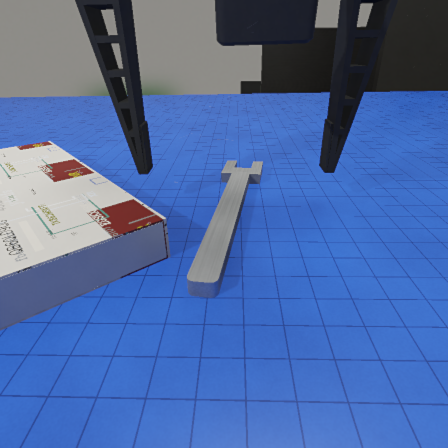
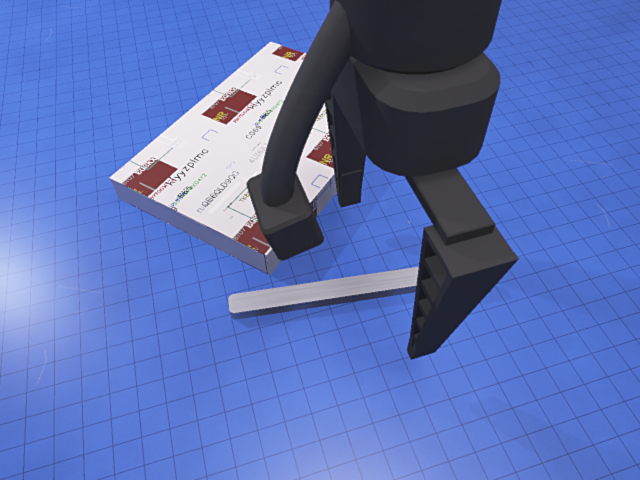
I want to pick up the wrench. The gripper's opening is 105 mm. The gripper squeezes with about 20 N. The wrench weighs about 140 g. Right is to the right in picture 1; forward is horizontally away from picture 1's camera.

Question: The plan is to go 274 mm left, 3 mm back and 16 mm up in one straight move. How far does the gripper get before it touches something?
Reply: All the way
